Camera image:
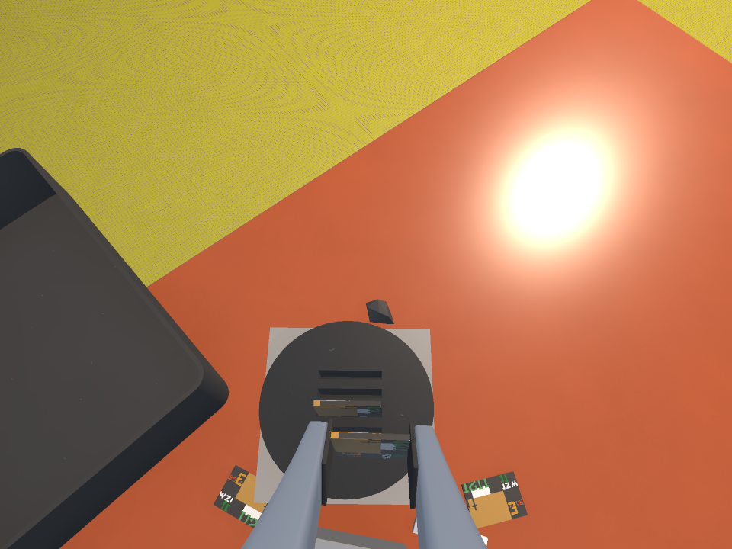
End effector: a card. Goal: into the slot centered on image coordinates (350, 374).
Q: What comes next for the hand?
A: Tilt the card's top 5° down in the image, pivoting on its leading end. Shift the card 8.4 mm left and 30.9 mm up in the image. Then slide it straight in.
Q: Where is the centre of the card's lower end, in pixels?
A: [371, 454]
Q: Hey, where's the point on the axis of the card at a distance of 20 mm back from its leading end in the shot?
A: [370, 444]
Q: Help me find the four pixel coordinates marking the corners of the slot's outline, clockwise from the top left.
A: [318, 370], [381, 370], [382, 379], [318, 379]
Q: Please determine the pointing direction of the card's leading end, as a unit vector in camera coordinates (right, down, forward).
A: [0.02, 0.49, 0.87]
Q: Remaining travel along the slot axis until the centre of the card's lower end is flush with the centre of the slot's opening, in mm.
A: Unclear when looking along the axis: probably 0 to 18 mm. A look from the side would help.
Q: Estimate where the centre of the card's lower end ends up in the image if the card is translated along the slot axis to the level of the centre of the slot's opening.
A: [371, 457]
